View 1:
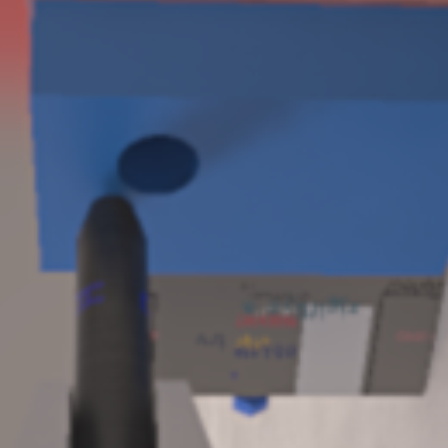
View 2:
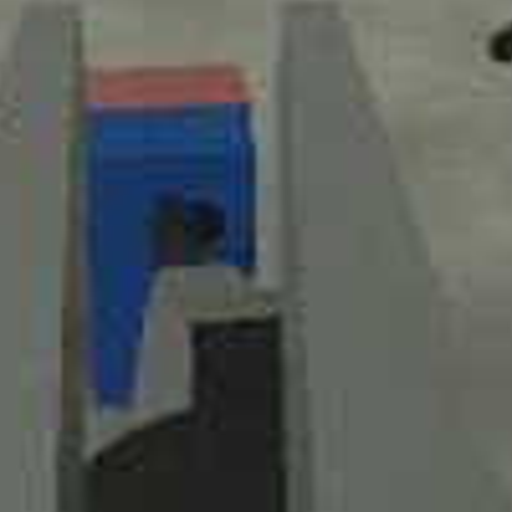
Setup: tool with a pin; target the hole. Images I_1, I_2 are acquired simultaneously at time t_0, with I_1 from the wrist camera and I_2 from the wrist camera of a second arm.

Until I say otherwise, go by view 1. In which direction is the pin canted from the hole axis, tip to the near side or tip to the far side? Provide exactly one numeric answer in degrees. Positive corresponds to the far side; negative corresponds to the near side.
1
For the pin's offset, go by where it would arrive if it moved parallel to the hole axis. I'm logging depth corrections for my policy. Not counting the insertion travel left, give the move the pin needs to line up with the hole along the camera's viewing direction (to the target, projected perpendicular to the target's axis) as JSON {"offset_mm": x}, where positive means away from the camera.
{"offset_mm": -5.7}
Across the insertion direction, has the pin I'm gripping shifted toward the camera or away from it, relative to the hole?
It has shifted away from the camera.
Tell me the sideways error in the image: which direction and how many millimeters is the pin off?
Left, 6.7 mm
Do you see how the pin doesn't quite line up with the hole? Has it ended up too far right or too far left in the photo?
It's ended up too far left.
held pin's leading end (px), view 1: [111, 211]
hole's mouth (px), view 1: [158, 166]
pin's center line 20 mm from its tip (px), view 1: [112, 324]
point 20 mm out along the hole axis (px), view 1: [163, 281]
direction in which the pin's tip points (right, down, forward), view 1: [-0.02, -0.86, 0.50]
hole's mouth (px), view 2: [198, 224]
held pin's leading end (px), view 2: [169, 207]
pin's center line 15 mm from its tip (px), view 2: [176, 248]
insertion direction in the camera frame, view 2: [-0.11, -0.48, 0.87]
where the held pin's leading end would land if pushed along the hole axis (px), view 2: [168, 200]
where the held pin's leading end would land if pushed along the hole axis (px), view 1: [111, 197]
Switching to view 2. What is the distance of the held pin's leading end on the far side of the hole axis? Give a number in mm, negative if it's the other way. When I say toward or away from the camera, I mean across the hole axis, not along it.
-7.0
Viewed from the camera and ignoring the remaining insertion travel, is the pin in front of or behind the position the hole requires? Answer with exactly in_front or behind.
in_front
